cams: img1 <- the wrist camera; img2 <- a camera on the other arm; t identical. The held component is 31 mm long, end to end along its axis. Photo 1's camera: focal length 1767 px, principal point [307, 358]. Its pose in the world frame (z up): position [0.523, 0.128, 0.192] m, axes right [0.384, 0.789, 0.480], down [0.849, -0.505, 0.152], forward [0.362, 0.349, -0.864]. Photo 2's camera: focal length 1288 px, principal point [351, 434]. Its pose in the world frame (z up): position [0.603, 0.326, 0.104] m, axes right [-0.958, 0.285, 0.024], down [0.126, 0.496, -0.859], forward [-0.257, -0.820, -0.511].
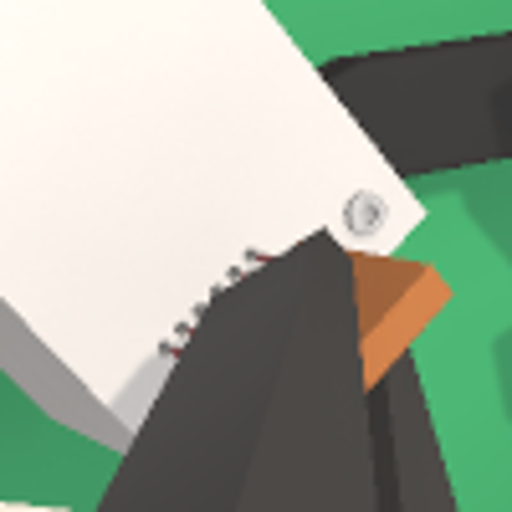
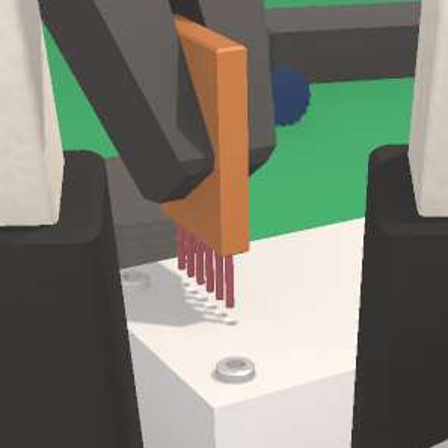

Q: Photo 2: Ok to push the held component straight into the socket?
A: Yes. It's lined up and straight, so guide it straight in.
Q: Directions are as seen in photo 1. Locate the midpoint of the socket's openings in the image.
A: [208, 301]
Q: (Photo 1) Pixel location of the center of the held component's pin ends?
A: [218, 304]
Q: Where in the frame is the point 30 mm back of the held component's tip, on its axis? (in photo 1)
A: [378, 348]
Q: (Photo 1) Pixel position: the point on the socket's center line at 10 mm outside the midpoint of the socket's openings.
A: [255, 315]
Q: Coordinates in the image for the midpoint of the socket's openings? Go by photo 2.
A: [206, 302]
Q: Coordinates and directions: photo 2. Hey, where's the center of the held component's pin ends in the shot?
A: [205, 287]
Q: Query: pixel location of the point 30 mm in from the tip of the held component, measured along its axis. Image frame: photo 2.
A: [196, 36]
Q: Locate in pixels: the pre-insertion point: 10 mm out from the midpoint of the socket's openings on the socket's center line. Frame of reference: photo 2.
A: [203, 225]
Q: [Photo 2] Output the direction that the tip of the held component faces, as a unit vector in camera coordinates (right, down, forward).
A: [-0.03, 0.86, 0.52]
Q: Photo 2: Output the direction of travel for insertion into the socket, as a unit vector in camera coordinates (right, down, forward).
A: [-0.02, 0.86, 0.51]
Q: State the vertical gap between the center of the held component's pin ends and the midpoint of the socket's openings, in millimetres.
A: 2.1 mm
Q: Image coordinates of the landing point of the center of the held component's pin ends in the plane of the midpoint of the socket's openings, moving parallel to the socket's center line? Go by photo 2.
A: [206, 302]
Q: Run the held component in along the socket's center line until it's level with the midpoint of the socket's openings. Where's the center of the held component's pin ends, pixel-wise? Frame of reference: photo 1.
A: [208, 302]
